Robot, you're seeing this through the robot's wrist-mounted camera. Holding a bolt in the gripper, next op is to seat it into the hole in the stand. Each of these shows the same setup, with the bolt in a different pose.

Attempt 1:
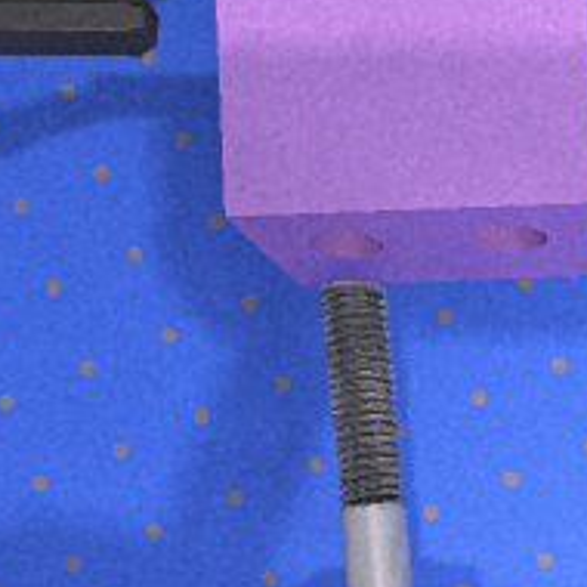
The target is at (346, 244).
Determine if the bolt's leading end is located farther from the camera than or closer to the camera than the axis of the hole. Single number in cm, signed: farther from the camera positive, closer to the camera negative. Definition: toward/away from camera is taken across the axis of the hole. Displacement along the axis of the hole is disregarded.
+0.25
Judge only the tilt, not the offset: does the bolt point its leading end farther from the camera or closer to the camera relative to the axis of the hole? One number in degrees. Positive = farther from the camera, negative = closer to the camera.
+2
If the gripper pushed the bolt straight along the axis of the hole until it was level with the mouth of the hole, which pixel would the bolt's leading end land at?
(352, 252)

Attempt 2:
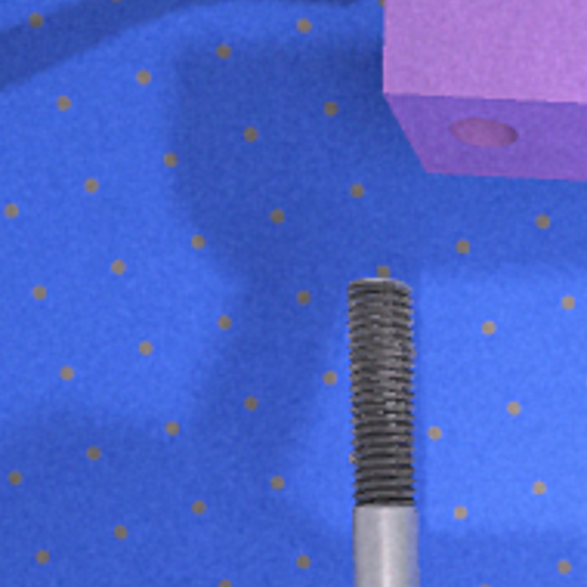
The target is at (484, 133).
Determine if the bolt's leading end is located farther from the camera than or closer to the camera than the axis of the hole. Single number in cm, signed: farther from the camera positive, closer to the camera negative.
-0.45
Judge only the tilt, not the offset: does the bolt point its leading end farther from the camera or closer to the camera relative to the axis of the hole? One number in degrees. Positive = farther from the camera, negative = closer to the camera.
+3
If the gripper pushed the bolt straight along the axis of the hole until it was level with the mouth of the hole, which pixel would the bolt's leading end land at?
(386, 104)

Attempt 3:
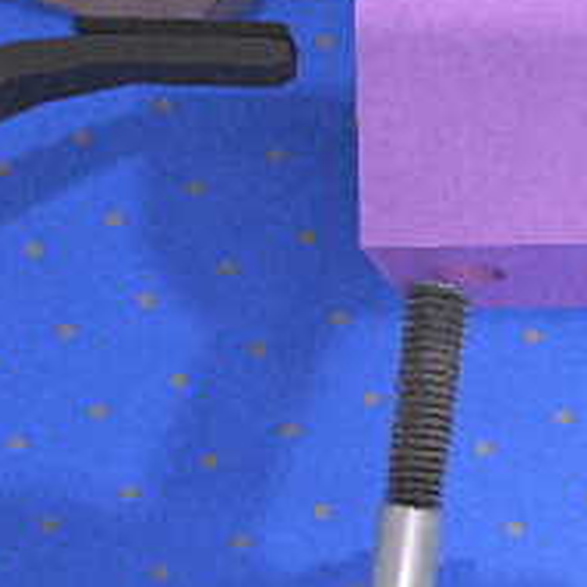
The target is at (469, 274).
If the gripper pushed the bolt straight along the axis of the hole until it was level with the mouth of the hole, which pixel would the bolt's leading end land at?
(439, 274)

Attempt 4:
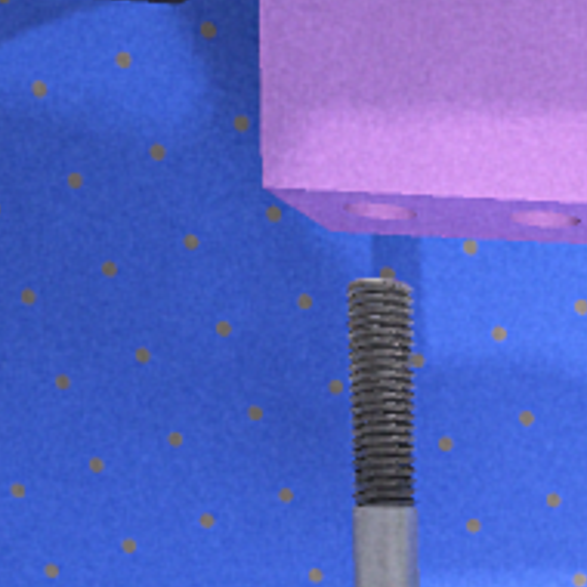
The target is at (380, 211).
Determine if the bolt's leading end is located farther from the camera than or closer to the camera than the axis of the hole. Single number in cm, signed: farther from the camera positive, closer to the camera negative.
0.00
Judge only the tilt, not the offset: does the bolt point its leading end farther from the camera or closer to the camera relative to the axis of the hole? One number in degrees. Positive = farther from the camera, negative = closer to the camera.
+10
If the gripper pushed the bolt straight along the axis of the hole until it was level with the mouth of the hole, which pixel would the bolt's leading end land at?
(380, 211)

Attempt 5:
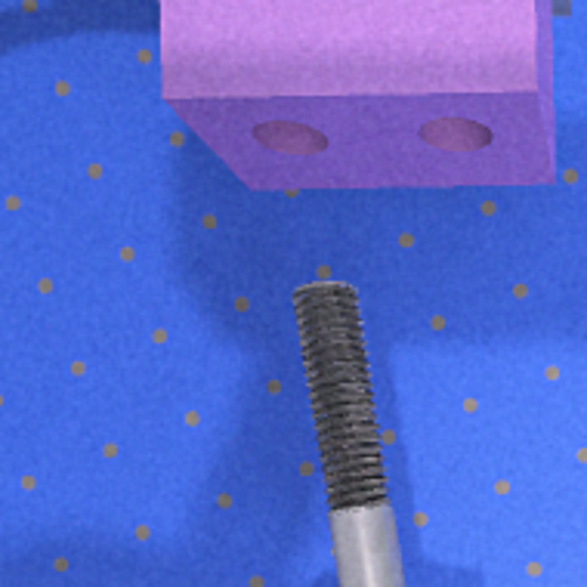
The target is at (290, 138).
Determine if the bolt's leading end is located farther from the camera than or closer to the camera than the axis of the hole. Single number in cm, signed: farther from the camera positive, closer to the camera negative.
+0.12
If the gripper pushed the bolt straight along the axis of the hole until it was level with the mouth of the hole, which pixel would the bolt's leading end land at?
(321, 146)

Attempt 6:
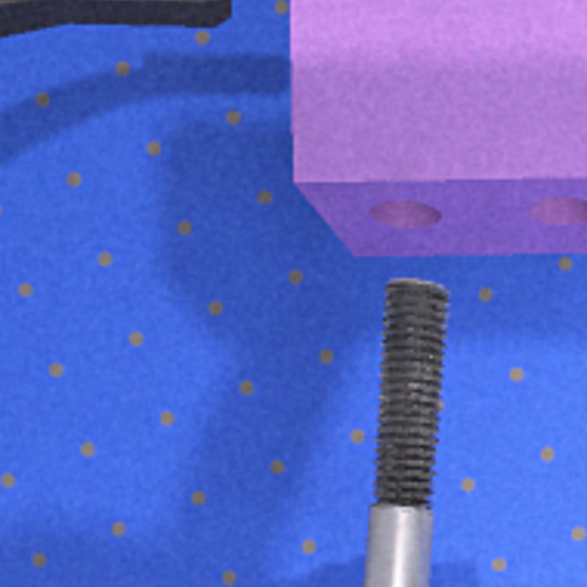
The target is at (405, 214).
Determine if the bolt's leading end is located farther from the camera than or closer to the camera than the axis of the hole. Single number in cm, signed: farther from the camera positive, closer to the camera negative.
-0.31
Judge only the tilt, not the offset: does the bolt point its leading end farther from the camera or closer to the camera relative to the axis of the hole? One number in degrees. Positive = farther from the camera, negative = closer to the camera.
-2
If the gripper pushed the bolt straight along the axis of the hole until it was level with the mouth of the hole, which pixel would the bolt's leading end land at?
(416, 205)

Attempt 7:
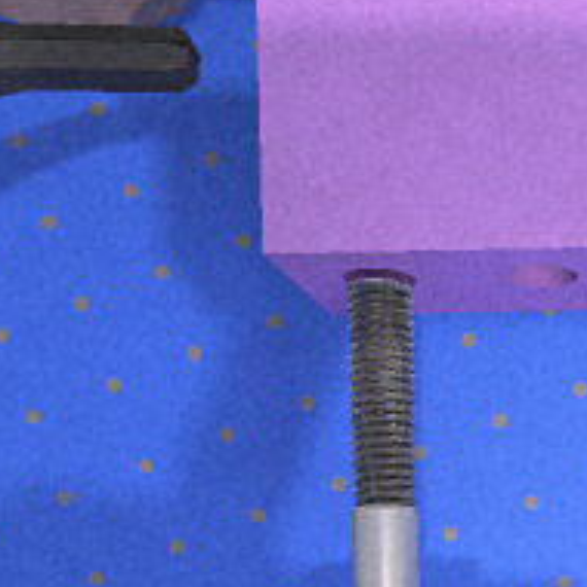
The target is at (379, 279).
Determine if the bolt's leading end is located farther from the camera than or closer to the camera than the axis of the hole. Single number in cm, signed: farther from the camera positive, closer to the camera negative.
0.00
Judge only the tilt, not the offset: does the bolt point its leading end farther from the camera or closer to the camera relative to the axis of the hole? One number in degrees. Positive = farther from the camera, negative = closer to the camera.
0
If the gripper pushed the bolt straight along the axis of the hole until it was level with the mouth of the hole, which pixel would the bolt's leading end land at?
(379, 279)
